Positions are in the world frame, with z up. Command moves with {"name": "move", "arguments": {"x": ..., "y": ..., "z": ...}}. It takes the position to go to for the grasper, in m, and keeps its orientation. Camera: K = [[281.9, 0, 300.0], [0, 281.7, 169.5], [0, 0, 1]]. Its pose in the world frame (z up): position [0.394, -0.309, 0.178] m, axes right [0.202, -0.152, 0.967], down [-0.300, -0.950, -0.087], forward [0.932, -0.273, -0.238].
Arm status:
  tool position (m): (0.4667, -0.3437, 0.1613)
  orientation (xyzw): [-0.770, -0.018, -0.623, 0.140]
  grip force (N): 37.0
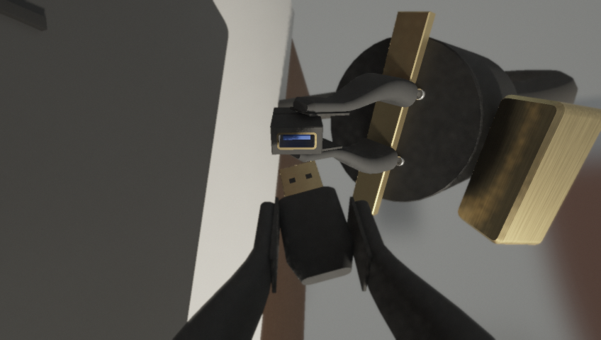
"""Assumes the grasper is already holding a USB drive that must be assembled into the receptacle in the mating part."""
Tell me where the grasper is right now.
(0.4667, -0.3437, 0.1613)

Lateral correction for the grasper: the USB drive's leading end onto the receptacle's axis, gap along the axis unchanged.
{"name": "move", "arguments": {"x": 0.4656, "y": -0.3387, "z": 0.1621}}

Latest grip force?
37.0 N
